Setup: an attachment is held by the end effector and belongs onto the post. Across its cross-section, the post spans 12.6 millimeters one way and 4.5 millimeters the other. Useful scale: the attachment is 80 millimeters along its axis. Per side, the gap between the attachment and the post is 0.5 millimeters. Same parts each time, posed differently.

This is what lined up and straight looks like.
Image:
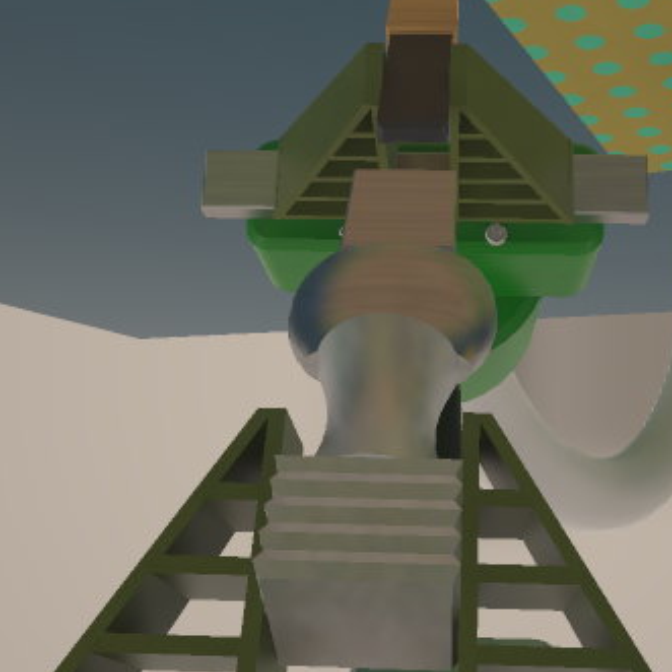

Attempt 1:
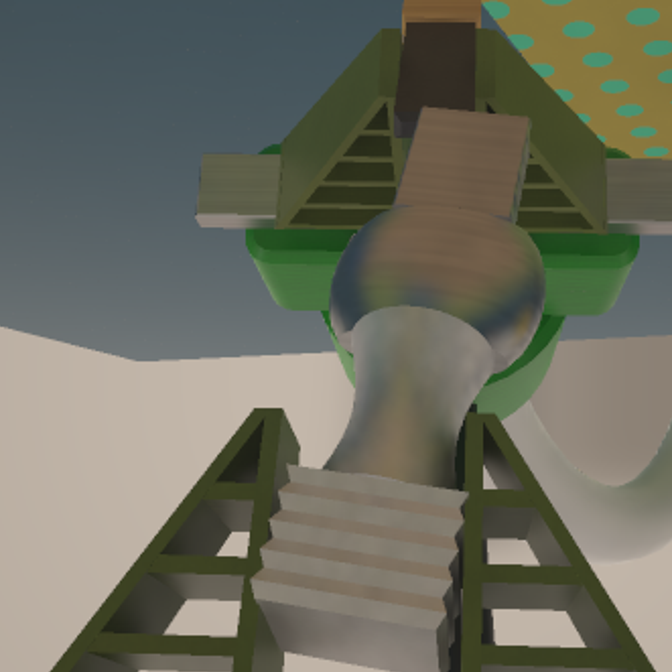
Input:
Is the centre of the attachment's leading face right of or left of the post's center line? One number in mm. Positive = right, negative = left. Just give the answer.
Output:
6.4
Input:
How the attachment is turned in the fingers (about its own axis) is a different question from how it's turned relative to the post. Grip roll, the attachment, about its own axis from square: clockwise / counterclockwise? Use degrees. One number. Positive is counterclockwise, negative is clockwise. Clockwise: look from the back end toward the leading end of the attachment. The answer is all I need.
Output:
1
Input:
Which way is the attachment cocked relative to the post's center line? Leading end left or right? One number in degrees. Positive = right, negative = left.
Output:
8
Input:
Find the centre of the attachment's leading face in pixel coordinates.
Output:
(475, 132)
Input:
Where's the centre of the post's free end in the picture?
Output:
(434, 128)

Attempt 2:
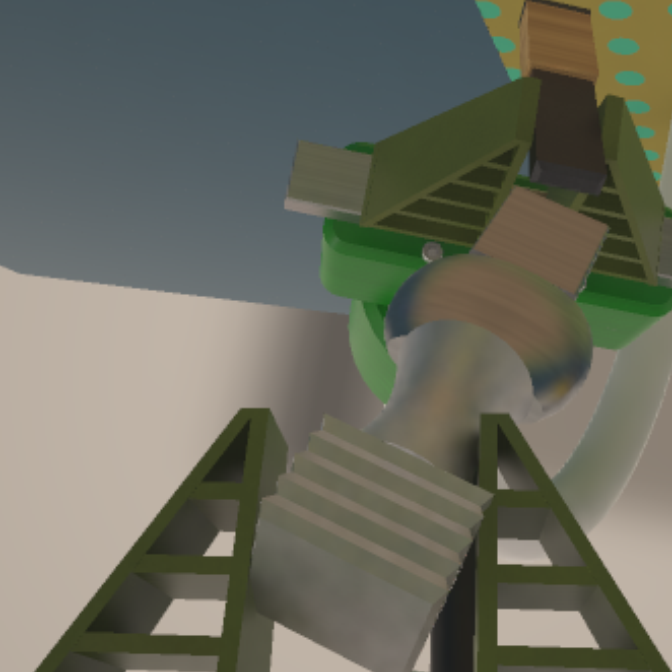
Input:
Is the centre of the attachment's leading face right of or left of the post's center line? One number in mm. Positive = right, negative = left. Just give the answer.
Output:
-2.9
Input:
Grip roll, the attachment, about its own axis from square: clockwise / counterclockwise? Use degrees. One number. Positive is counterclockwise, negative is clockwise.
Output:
-15
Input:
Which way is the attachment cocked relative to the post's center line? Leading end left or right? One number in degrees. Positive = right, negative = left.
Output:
18
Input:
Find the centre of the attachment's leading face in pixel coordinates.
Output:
(554, 226)
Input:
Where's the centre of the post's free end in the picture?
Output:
(568, 181)
